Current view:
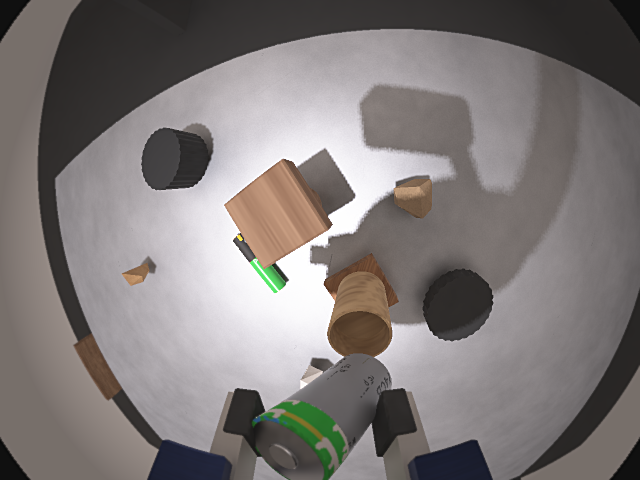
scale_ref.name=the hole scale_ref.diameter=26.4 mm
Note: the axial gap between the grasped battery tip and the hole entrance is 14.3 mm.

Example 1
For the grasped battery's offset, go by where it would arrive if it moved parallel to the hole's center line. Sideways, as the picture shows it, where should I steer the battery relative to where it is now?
Further left
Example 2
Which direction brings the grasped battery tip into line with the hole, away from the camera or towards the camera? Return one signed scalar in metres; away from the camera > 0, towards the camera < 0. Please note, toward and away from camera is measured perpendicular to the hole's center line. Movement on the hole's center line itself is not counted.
-0.013
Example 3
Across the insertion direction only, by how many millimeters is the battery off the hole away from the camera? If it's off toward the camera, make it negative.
+13 mm
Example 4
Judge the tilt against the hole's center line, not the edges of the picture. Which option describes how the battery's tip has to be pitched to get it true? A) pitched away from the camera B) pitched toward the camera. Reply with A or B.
B
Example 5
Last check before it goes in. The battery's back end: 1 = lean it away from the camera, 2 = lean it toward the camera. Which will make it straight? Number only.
1
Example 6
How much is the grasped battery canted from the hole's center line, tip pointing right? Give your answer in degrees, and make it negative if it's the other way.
21
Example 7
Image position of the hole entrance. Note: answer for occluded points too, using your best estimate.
(359, 336)
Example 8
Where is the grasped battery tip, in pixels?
(362, 380)
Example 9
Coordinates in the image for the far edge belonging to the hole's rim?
(358, 358)
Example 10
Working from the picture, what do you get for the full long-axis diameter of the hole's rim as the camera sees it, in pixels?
60
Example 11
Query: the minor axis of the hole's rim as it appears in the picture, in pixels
47
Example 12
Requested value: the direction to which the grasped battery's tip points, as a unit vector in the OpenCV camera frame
[0.53, 0.06, 0.85]
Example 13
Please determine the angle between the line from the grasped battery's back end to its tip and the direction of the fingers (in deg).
39
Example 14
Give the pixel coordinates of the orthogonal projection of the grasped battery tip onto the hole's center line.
(358, 357)
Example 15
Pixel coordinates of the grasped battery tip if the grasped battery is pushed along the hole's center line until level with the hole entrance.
(363, 358)
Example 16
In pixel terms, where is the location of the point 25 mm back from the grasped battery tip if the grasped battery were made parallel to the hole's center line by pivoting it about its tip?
(358, 429)
